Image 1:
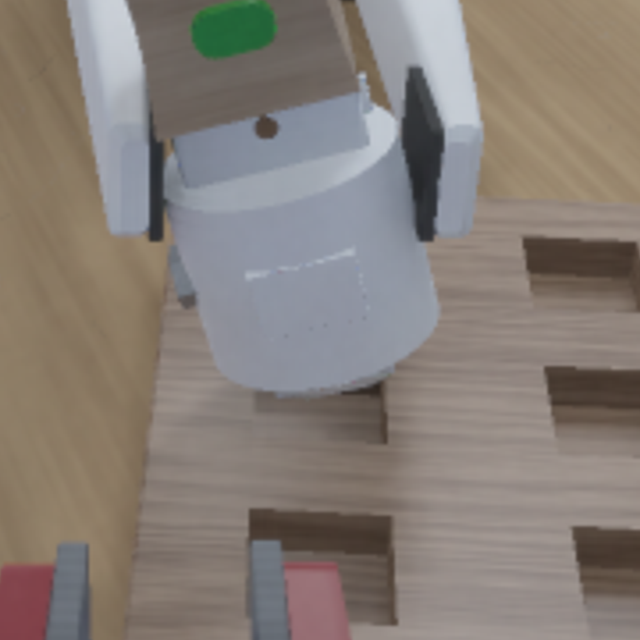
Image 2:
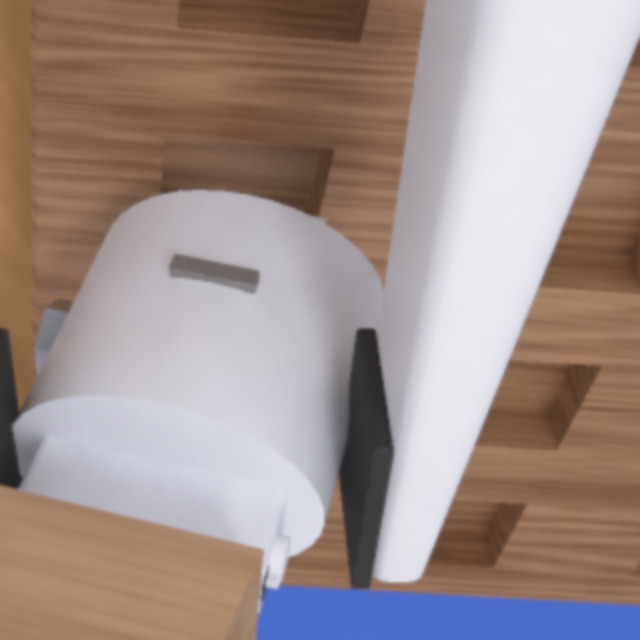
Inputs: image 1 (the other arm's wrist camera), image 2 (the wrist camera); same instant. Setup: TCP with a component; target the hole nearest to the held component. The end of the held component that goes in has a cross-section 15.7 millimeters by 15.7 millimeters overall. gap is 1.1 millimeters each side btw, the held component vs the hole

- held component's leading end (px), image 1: (337, 372)
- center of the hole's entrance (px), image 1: (320, 396)
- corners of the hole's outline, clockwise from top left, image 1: (256, 350), (383, 357), (388, 444), (252, 437)
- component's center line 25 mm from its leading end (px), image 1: (295, 223)
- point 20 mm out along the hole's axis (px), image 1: (329, 279)
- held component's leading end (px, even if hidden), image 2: (258, 235)
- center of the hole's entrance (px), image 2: (239, 206)
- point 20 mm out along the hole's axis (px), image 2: (243, 342)
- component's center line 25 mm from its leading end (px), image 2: (195, 401)
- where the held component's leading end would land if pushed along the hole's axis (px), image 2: (257, 208)
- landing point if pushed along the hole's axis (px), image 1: (334, 397)

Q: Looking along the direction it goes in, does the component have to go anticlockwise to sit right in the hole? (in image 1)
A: No

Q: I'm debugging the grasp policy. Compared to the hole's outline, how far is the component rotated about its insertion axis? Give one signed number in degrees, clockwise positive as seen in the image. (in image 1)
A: -5°

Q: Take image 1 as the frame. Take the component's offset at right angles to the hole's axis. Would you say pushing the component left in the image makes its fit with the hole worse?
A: No

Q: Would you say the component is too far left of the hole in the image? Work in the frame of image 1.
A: No

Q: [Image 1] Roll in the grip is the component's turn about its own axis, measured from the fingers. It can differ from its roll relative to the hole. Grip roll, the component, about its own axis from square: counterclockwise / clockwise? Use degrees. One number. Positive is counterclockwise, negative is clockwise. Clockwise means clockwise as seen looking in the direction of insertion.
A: 0

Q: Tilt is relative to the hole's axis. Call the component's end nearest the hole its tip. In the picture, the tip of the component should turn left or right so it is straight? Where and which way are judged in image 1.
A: left
